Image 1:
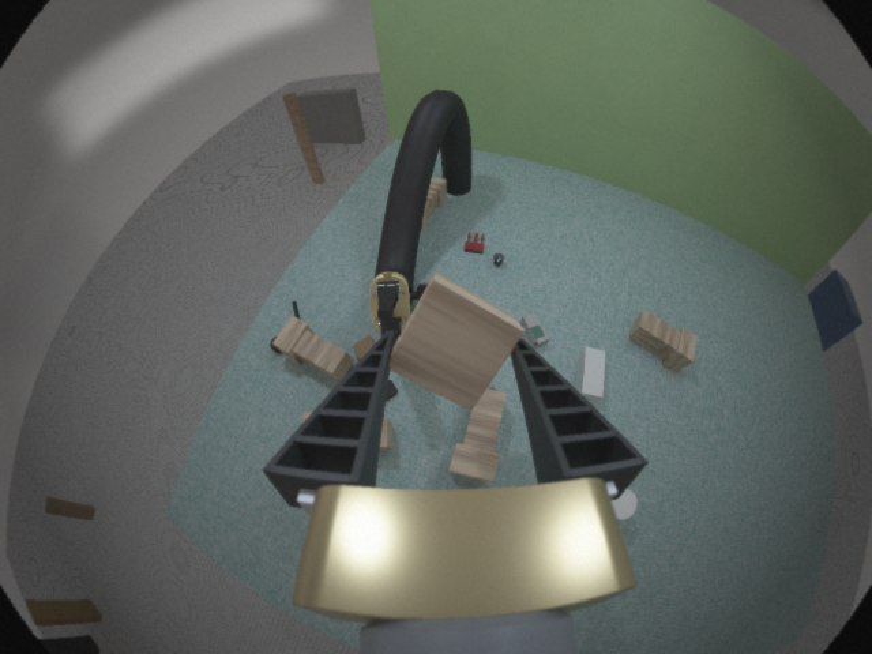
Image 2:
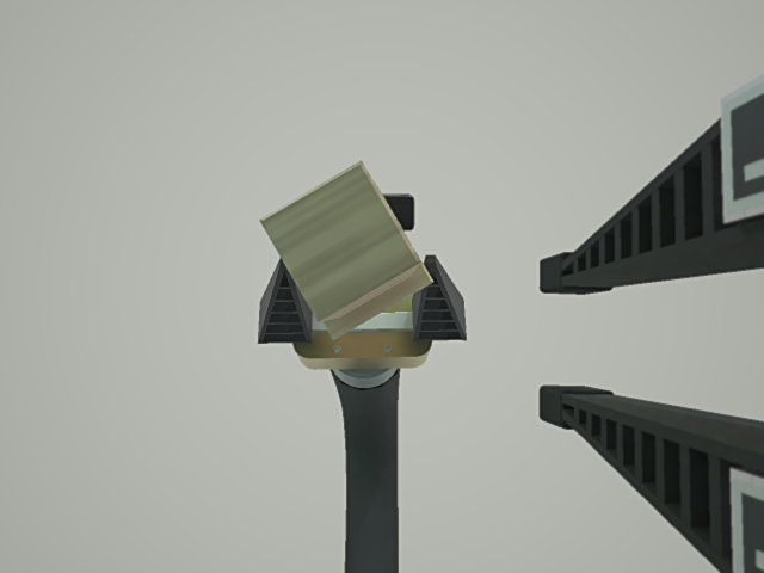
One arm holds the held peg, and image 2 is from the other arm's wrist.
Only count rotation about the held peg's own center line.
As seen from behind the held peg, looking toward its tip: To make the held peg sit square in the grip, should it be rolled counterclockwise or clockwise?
Counterclockwise

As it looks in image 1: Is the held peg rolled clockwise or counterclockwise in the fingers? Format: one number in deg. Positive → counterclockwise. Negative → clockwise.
-29

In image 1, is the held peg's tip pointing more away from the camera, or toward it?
Away

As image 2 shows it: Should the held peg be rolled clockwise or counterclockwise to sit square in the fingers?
Clockwise

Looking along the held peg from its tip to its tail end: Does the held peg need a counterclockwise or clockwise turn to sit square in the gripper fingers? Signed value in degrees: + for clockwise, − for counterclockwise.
29
